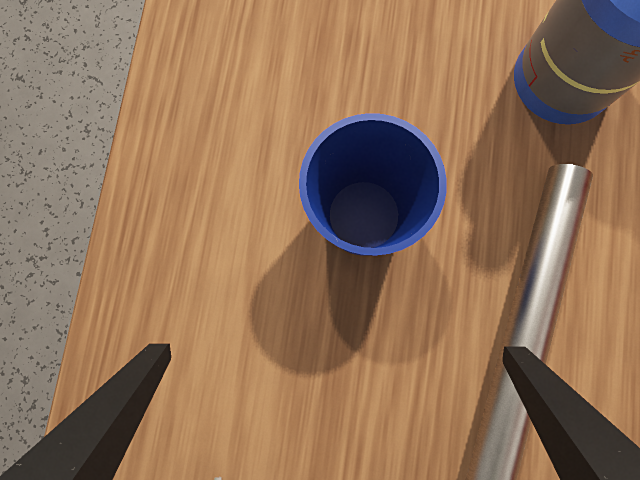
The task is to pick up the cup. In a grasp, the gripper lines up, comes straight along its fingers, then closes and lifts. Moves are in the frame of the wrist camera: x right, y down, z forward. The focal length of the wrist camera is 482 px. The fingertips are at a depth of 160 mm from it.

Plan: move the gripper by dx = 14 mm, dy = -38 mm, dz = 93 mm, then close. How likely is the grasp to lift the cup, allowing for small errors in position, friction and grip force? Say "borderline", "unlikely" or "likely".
unlikely

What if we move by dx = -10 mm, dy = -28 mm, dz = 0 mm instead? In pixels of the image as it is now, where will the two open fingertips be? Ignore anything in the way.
(139, 267) and (471, 268)

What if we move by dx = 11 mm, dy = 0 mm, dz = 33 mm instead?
(222, 331) and (498, 333)
